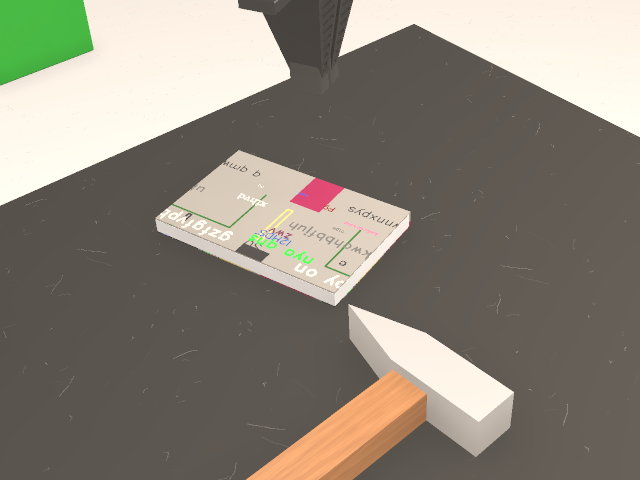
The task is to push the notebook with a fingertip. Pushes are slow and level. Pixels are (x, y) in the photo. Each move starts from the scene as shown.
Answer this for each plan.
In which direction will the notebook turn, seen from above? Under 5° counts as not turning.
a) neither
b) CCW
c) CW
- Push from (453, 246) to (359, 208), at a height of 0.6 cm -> b
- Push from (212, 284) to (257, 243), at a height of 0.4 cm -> a
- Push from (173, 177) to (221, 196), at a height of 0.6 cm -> a
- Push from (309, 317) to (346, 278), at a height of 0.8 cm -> b
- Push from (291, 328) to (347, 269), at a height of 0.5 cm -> b
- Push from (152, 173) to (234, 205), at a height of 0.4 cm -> a
